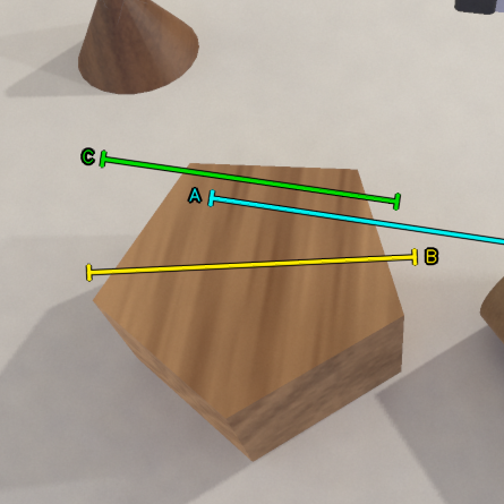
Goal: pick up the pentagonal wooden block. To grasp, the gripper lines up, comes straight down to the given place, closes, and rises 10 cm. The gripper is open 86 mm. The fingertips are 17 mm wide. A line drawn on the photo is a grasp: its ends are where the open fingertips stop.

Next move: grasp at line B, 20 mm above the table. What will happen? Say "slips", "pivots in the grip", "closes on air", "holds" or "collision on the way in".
holds
